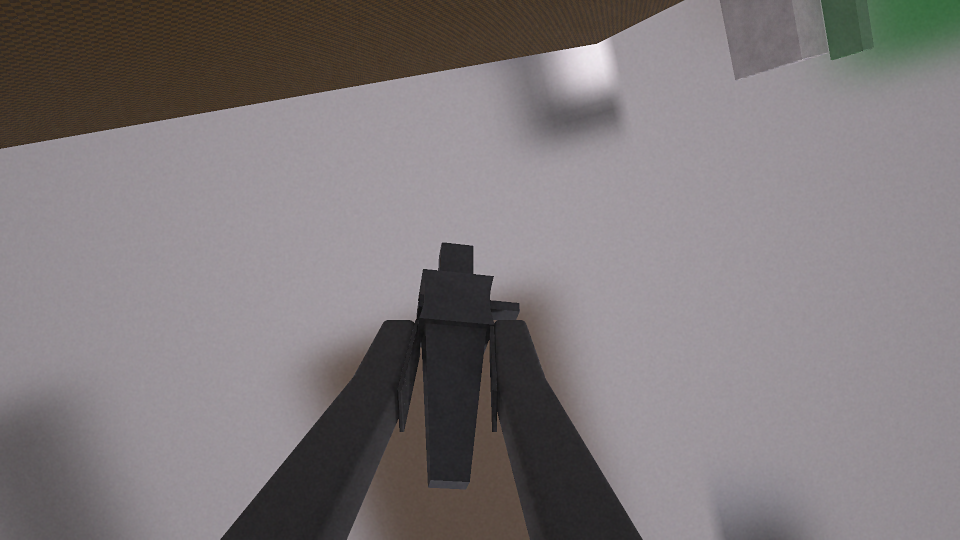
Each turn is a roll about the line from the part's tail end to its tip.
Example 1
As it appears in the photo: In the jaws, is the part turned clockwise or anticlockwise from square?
clockwise

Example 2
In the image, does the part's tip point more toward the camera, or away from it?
away

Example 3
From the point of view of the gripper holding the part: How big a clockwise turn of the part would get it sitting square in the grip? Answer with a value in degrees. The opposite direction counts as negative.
-10
